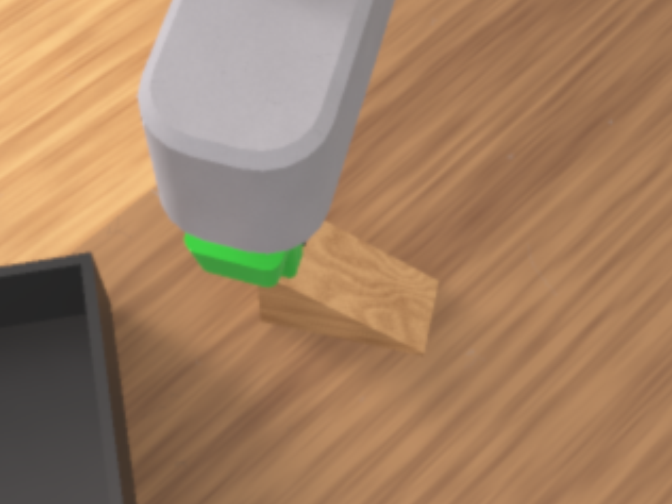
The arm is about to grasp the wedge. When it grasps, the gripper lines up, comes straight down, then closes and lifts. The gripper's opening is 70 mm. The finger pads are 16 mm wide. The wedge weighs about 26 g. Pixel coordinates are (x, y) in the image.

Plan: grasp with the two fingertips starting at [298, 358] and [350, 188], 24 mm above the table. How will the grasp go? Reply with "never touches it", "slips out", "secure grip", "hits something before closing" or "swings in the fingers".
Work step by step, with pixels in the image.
Way in: clear.
The fingers overlap it by 11 mm from their tips.
Width at the pads: 30 mm
Once gripped, the pads press on it head-on.
Weight: about 26 g
Center of mass: [327, 281], 1 mm horizontally from the middle of where it's gripped
The pads can hold that.
Answer: secure grip
